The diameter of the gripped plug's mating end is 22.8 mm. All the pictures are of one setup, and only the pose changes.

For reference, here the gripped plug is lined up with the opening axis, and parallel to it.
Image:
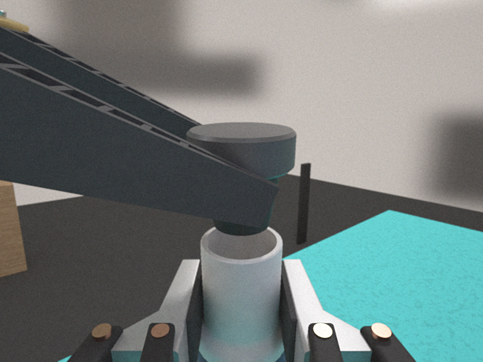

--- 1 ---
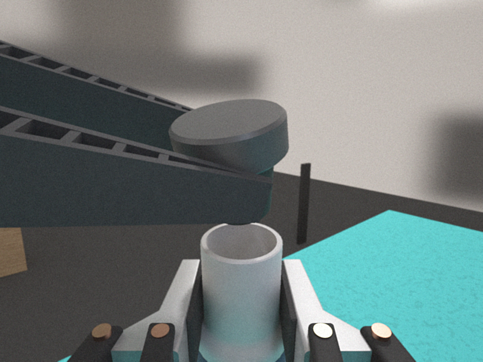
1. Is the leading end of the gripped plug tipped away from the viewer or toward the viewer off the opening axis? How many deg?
12° away

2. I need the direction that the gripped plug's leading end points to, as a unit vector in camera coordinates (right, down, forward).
[0.14, 0.85, 0.51]

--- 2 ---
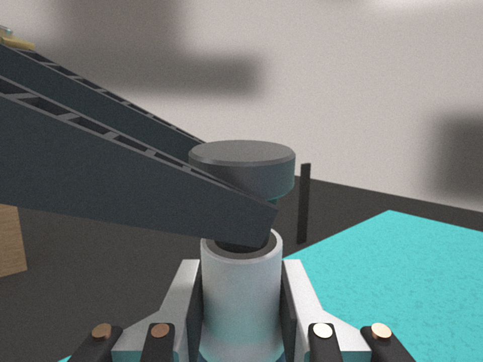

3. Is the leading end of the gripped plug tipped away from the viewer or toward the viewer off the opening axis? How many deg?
0°

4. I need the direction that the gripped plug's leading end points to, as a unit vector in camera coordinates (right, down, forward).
[-0.01, 0.95, 0.32]

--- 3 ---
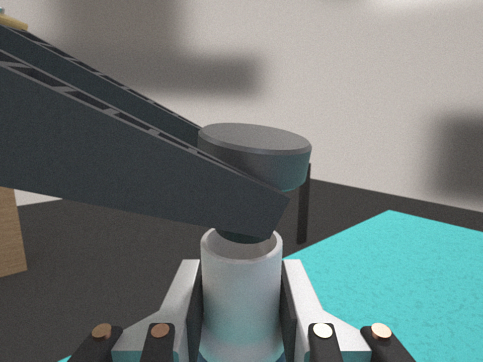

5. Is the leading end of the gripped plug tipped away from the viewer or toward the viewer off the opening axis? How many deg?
3° away

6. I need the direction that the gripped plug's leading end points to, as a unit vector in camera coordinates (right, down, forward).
[-0.12, 0.92, 0.37]

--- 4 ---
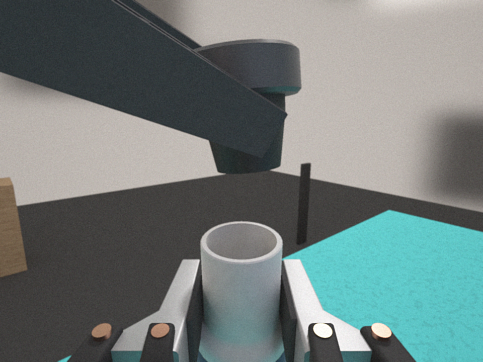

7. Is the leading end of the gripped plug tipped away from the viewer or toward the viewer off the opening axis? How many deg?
7° toward

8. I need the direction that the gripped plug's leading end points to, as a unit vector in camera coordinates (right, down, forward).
[0.10, 0.98, 0.20]

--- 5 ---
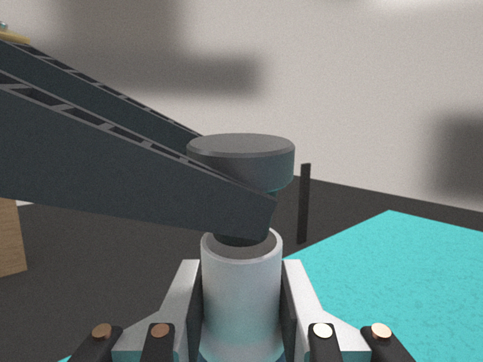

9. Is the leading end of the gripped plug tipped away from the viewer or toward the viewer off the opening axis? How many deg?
0°

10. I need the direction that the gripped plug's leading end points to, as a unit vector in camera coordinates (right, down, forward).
[0.00, 0.95, 0.32]
